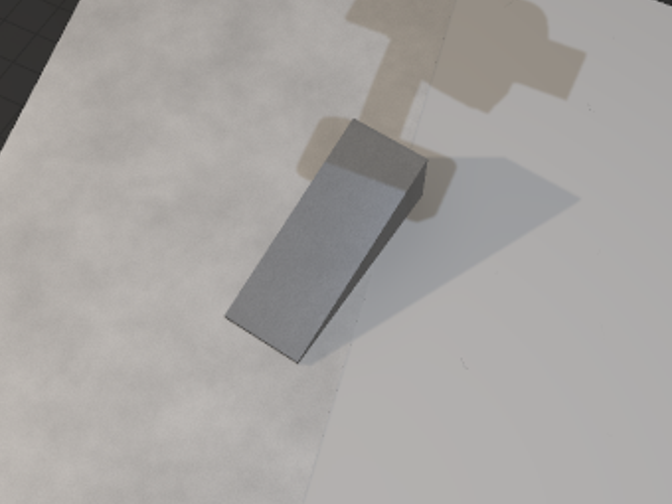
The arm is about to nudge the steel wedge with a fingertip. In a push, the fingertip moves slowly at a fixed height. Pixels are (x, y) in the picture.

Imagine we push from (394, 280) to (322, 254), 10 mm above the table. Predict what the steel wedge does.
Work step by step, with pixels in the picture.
In the picture, it goes mostly left.
The center of mass is at (344, 220).
The push's line passes below the center of mass.
Pushing left, below the center of mass, turns it clockwise.
Answer: It slides, and turns clockwise by about 30° (seen from above).
